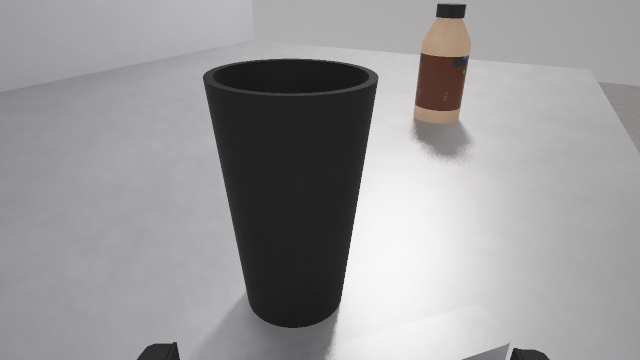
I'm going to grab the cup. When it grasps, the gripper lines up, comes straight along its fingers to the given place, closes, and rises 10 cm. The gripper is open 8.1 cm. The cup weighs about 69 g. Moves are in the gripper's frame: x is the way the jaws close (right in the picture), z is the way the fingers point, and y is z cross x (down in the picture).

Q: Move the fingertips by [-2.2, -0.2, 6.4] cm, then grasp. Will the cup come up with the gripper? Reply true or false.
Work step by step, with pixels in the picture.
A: Open fingertips: [174, 211] and [386, 214]
Their height above the table: 6.7 cm
Way in: clear.
Between the pads: nothing. They close 0.2 cm short of it.
Answer: false

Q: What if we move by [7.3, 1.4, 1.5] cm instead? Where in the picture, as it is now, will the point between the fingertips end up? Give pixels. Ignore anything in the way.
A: [591, 348]

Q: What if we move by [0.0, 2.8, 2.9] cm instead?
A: [337, 342]
